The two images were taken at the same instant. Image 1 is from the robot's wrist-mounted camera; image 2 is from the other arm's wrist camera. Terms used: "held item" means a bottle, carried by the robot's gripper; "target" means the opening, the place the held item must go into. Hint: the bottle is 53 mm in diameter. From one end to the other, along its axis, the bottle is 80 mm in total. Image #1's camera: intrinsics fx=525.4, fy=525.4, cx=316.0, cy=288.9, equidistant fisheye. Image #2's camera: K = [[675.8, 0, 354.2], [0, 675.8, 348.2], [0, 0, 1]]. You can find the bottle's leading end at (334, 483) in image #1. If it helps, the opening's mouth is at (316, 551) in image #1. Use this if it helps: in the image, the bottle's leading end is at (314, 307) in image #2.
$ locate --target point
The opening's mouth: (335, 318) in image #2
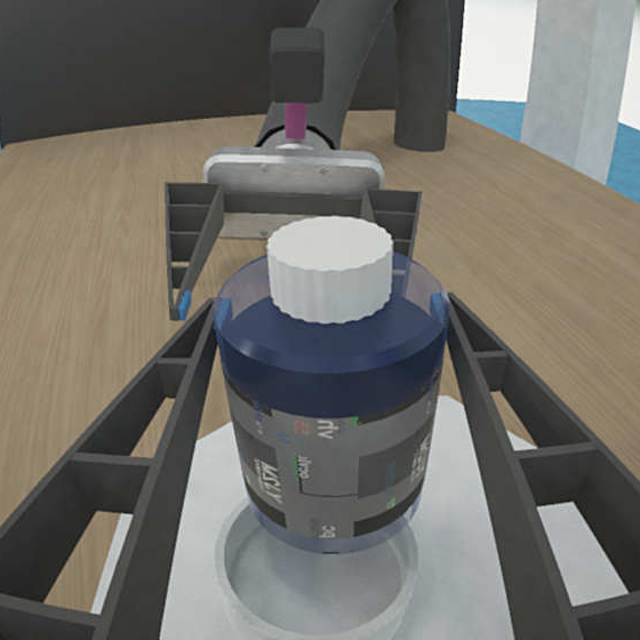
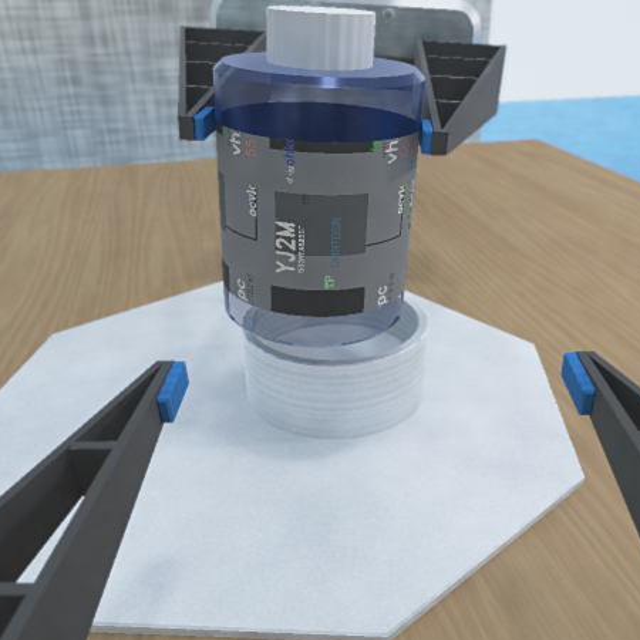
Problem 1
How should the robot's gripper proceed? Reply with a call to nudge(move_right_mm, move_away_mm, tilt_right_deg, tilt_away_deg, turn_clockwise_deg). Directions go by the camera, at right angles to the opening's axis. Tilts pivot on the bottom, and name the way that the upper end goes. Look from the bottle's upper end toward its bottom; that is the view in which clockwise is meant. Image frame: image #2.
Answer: nudge(6.5, 16.7, -3, 0, 0)

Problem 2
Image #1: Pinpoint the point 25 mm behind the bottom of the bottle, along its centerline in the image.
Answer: (333, 426)

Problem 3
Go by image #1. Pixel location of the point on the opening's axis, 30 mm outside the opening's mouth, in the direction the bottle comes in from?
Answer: (319, 493)

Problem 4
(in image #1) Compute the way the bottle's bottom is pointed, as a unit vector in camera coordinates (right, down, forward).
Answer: [0.03, 0.86, 0.51]

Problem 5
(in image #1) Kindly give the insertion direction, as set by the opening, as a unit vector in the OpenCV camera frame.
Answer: [-0.02, 0.86, 0.51]

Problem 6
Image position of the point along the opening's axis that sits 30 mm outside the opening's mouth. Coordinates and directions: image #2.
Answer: (333, 231)

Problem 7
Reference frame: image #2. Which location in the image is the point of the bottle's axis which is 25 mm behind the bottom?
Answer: (316, 227)

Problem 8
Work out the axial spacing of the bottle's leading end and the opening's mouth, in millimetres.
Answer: 12.0

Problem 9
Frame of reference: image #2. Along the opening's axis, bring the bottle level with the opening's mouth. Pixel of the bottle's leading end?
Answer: (315, 343)

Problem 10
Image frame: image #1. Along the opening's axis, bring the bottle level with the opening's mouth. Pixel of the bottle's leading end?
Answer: (332, 506)

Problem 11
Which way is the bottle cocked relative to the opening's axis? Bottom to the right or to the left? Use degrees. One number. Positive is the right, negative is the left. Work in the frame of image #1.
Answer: 3

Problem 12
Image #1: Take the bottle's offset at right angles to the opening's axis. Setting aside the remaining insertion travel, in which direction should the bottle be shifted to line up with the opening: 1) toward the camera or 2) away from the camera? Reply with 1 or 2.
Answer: 1

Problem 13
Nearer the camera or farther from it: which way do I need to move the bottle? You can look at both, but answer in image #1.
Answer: Nearer the camera.
